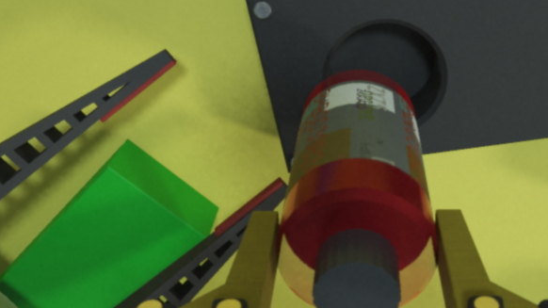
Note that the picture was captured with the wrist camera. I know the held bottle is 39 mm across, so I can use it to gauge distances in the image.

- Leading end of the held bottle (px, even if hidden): (358, 120)
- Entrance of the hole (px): (384, 81)
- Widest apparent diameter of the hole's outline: 115 px
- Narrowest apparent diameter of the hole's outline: 107 px
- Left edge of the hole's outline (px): (327, 84)
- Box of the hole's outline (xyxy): [327, 24, 442, 132]
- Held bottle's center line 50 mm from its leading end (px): (357, 199)
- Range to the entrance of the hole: 21.8 cm
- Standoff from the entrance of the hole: 16 mm
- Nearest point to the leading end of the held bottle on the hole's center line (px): (386, 98)
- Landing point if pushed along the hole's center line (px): (358, 102)
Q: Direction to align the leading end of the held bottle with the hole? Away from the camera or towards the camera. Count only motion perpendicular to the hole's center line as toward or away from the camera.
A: Towards
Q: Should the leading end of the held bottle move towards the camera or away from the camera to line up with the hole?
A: Towards
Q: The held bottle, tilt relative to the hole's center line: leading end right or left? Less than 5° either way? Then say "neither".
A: neither
